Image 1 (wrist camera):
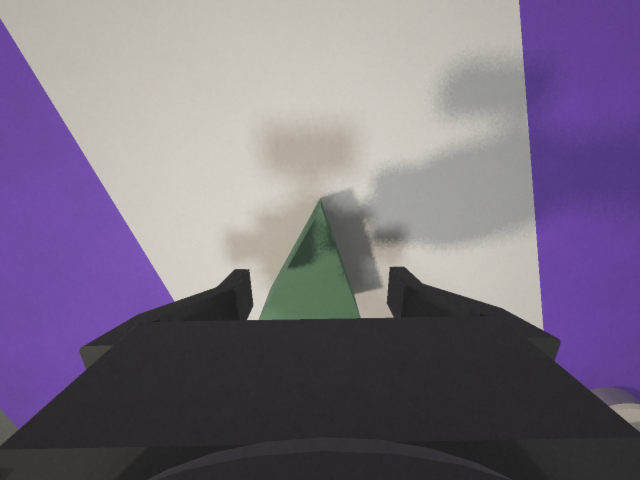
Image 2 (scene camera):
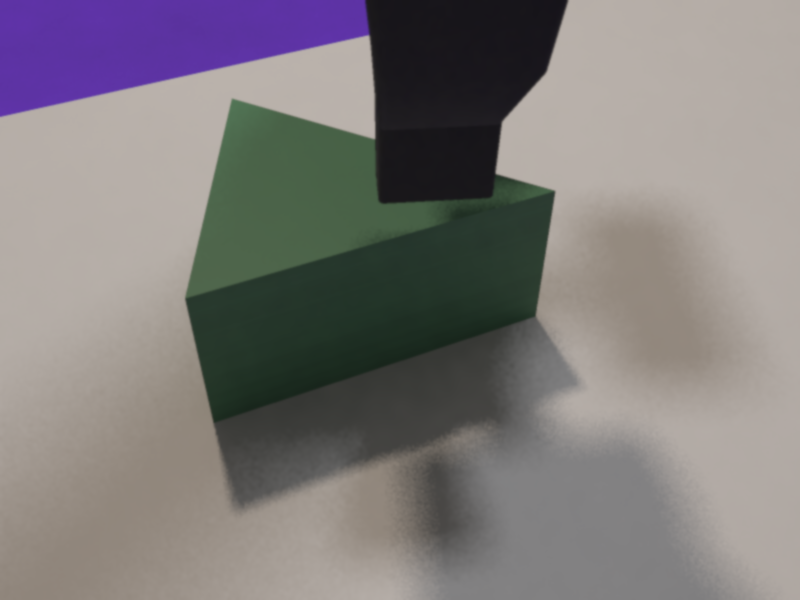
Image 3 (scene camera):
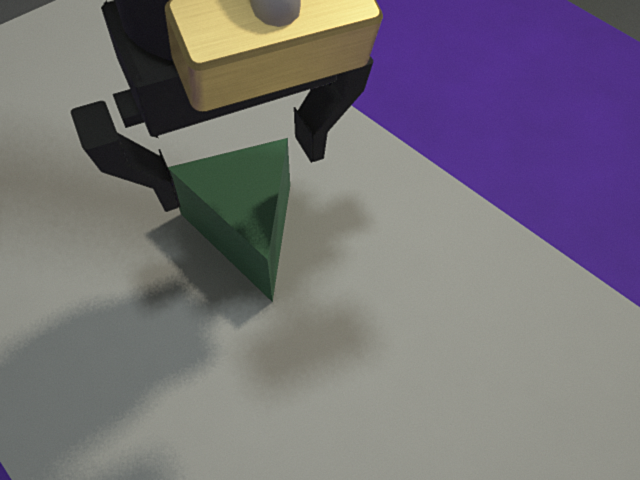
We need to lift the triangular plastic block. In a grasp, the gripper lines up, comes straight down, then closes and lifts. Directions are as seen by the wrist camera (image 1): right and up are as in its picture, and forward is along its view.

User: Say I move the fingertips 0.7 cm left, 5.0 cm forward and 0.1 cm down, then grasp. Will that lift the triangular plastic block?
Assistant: Yes

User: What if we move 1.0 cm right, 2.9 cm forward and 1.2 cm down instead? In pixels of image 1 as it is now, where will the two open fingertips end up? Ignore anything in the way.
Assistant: (280, 297) and (390, 295)

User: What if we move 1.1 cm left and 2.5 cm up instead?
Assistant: (230, 238) and (366, 236)

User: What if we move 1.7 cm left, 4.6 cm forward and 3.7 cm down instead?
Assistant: (246, 327) and (344, 325)

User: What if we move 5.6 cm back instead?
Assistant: (193, 328) and (445, 324)

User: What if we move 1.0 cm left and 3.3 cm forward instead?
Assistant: (250, 277) and (357, 275)

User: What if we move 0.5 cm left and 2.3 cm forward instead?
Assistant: (254, 280) and (368, 278)

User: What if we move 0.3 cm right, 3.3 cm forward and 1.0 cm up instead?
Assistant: (271, 262) and (378, 260)

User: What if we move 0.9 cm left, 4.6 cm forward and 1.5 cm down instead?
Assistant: (257, 296) and (356, 295)
